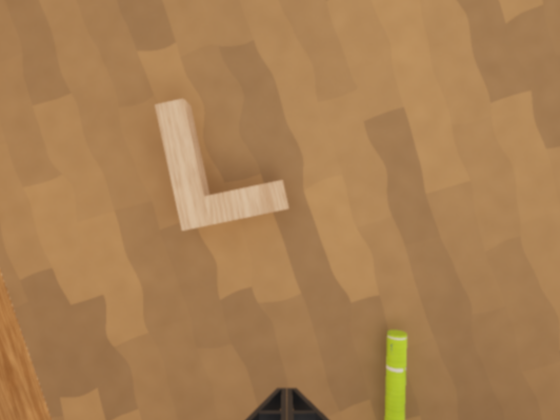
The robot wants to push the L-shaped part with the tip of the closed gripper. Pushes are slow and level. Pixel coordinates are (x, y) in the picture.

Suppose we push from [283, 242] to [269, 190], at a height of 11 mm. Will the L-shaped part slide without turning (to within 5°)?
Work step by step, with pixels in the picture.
In the picture, it goes mostly up.
The center of mass is at [210, 180].
The push's line passes right of the center of mass.
Pushing up, right of the center of mass, turns it counterclockwise.
Answer: No
